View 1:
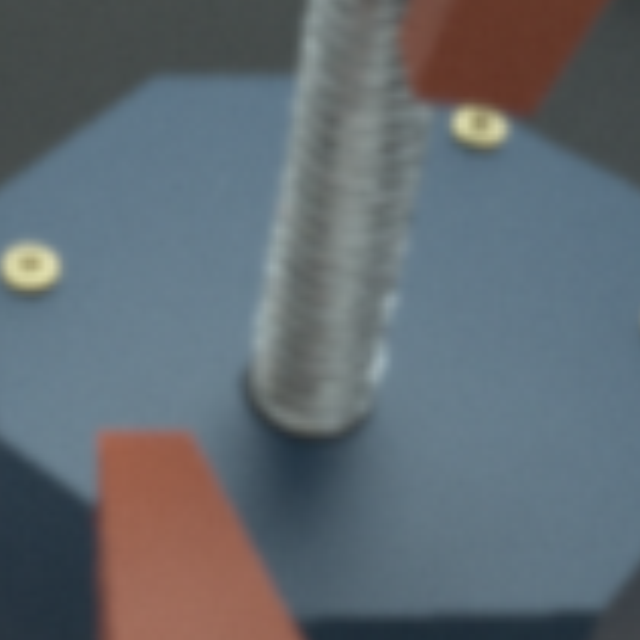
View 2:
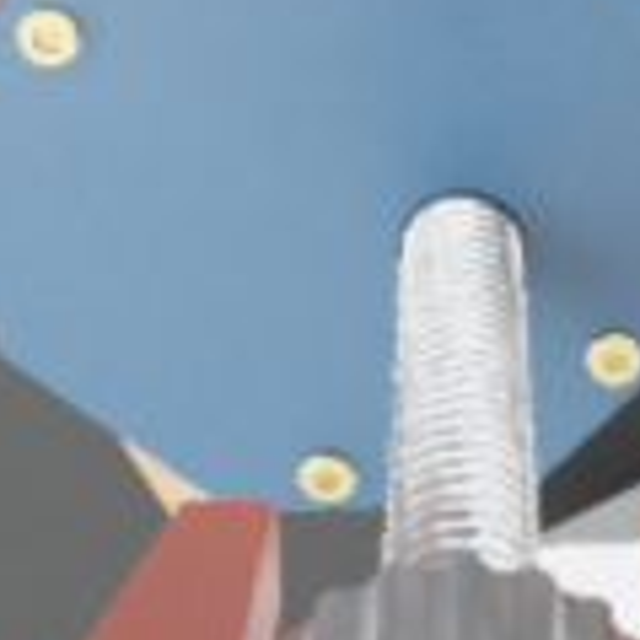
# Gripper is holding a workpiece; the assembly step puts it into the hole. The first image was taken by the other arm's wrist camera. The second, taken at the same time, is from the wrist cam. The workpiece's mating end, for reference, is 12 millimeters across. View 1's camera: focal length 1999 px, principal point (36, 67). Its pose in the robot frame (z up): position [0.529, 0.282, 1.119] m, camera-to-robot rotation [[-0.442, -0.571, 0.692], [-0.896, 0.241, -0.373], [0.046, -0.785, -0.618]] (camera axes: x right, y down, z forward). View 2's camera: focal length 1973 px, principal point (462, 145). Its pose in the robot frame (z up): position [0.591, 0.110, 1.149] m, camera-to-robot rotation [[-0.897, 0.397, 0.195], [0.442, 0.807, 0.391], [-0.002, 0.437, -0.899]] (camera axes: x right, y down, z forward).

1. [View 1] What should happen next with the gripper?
It's lined up and straight, so push it straight in.
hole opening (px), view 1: (308, 391)
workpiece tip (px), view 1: (310, 389)
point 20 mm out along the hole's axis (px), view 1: (337, 237)
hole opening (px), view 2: (462, 247)
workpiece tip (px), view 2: (461, 246)
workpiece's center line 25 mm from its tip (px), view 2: (461, 384)
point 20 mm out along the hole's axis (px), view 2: (462, 355)
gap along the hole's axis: 0 mm
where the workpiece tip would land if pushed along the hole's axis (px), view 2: (461, 246)
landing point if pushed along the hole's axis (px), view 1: (310, 390)
